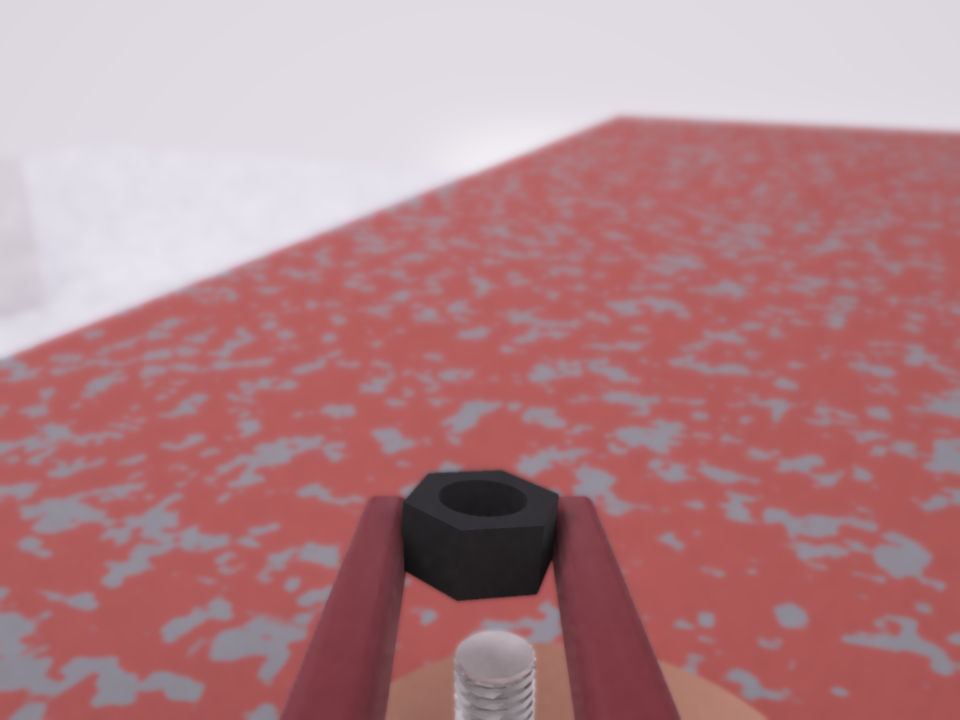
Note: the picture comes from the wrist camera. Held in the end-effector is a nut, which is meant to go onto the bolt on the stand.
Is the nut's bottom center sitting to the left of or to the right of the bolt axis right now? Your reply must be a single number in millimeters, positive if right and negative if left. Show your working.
Bottom at (478, 565), bolt at (495, 653)
Gap along the axis ≈ 11.3 mm
Pushed straight on, it lands at (478, 646)
Its miss has a component of 17.0 px left
Scale that way ≈ 8.35 px/mm
Offset = 17.0 / 8.35 = 2.0 mm
Answer: -2.0

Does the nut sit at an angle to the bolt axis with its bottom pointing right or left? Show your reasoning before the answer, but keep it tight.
Bottom at (478, 565)
10 mm back along its center line: (483, 485)
If it were straight, that would be at (477, 488)
The difference has a component of 5.8 px right
At about 8.84 px/mm, that's 5.8 / 8.84 = 0.7 mm
Its upper end leans asin(0.7 / 10) = 4° that way, so its bottom points left
Answer: Left

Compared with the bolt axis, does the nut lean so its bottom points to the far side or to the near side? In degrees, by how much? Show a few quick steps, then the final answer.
If it were straight, the nut would be seen about 57° from end-on
It's seen about 63° from end-on
Its upper end leans 63 - 57 = 6° to the far side, so its bottom points to the near side
Answer: 6 deg to the near side

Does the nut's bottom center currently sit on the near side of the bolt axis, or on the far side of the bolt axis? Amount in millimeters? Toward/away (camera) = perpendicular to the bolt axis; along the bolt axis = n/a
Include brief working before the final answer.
Bottom at (478, 565), bolt at (495, 653)
Gap along the axis ≈ 11.3 mm
Pushed straight on, it lands at (478, 646)
Its miss has a component of 7.3 px to the far side
Scale that way ≈ 5.29 px/mm
Offset = 7.3 / 5.29 = 1.4 mm
Answer: 1.4 mm to the far side
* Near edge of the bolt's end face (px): (495, 680)
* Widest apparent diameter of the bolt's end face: 80 px
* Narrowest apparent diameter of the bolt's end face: 51 px
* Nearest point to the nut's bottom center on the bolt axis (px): (495, 571)
